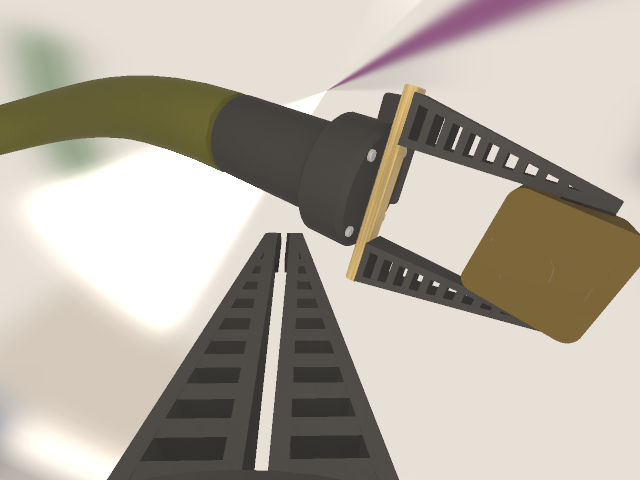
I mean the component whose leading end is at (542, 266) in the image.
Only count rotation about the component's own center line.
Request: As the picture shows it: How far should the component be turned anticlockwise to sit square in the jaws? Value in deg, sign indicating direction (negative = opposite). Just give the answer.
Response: 5
